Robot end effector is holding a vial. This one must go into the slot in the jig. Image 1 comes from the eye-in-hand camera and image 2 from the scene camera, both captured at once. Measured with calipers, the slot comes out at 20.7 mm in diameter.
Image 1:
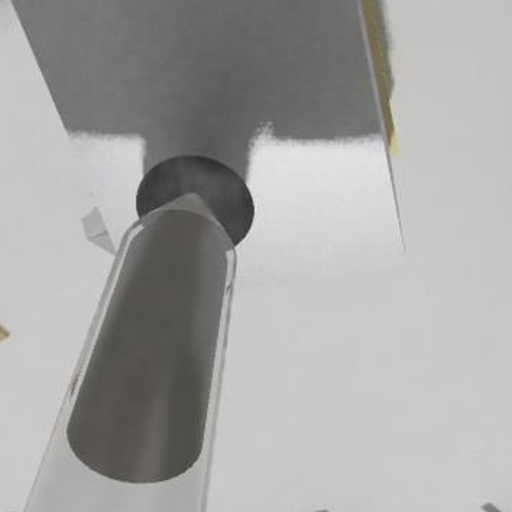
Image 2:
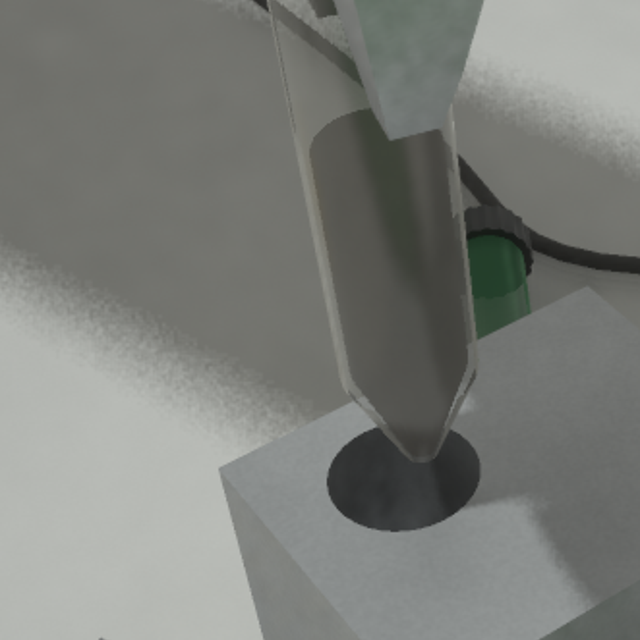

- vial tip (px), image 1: (191, 203)
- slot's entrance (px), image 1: (195, 208)
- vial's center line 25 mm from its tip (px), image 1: (169, 297)
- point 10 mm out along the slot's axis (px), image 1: (185, 239)
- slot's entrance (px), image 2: (404, 474)
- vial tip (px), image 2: (422, 450)
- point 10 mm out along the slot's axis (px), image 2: (395, 421)
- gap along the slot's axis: 3.4 mm
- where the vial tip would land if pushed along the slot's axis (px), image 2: (424, 468)
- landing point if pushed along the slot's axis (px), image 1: (194, 193)
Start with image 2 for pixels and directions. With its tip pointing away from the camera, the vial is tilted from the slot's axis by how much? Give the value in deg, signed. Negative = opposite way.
+1.9
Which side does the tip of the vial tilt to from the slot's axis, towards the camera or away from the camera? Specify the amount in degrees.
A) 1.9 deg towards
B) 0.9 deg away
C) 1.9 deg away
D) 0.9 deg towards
C
